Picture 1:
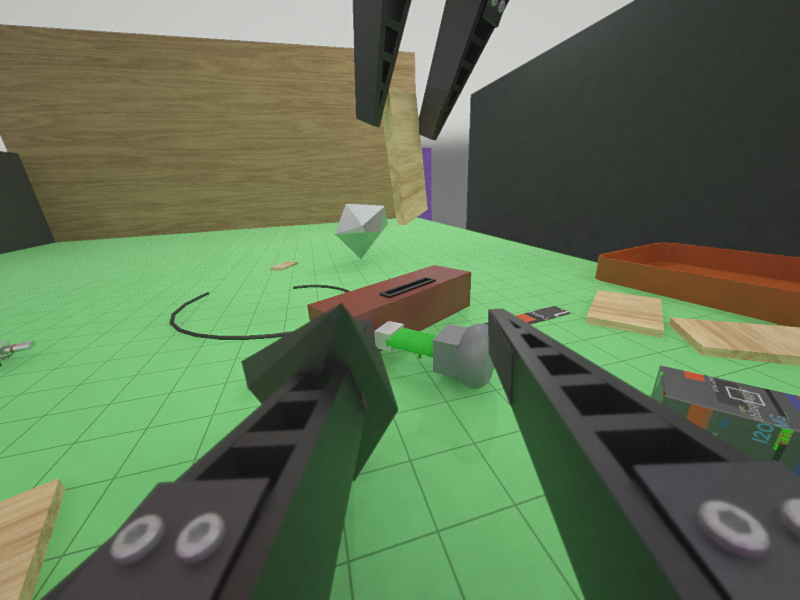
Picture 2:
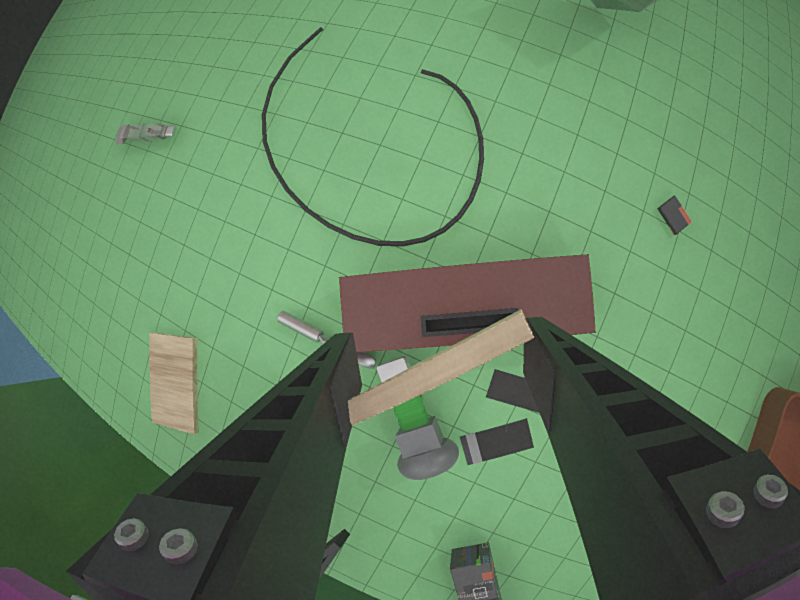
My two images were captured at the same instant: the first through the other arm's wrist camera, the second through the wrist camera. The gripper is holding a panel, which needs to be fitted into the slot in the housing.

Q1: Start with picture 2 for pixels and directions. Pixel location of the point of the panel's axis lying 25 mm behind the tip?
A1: (463, 350)
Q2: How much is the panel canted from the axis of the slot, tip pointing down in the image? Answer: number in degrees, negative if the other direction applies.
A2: 0
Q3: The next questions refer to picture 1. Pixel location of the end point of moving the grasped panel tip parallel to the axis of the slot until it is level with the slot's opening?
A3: (415, 287)
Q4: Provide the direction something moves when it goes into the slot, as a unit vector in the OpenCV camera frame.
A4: [0.04, 0.94, 0.35]
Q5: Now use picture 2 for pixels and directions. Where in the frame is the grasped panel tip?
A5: (472, 343)
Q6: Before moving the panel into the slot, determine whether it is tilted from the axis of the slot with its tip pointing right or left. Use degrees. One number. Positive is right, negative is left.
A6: 8
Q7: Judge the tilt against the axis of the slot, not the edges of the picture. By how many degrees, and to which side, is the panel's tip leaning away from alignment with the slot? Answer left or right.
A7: 8 degrees, right
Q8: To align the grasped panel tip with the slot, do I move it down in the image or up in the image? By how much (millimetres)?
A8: 7 mm up
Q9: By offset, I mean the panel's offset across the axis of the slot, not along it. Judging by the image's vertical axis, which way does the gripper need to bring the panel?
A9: Up
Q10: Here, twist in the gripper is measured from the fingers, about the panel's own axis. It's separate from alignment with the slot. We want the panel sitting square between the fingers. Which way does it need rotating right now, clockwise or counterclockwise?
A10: It needs rotating clockwise, by 23°.
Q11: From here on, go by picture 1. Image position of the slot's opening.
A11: (409, 285)
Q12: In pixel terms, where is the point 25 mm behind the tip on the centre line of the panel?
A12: (409, 179)
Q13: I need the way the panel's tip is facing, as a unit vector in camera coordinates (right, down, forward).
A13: [0.14, 0.89, 0.43]
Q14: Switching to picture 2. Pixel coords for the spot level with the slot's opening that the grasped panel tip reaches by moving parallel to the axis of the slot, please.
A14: (471, 335)
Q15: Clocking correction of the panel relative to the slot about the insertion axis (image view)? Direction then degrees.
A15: CW 23 deg
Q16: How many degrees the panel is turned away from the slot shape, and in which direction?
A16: 23° counterclockwise
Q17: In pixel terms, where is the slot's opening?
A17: (470, 322)
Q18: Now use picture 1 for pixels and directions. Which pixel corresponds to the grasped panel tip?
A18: (413, 216)
